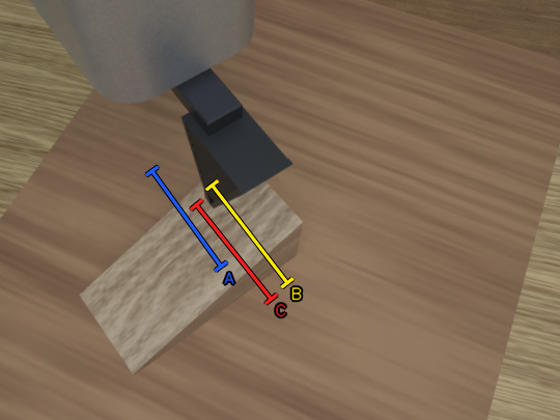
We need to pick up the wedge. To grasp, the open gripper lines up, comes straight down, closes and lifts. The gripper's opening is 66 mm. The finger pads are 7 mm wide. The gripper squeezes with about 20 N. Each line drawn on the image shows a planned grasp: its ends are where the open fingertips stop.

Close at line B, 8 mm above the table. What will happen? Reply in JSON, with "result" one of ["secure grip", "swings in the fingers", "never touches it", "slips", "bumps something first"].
{"result": "secure grip"}
